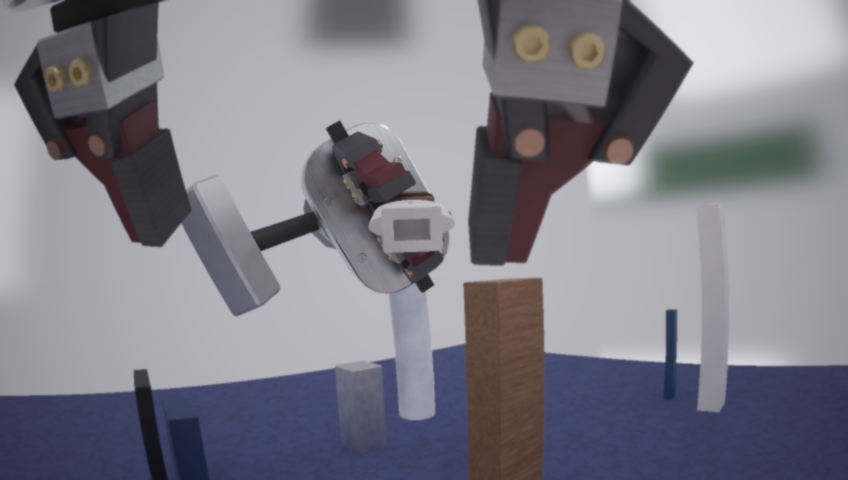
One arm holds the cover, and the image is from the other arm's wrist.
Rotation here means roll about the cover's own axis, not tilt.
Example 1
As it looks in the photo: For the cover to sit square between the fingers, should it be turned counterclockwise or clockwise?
Counterclockwise
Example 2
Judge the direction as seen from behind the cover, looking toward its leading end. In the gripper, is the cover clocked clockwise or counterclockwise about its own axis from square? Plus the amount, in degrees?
Counterclockwise, 27.0 deg
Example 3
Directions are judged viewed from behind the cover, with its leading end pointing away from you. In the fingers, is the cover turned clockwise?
No
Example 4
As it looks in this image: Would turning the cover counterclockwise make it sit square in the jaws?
Yes
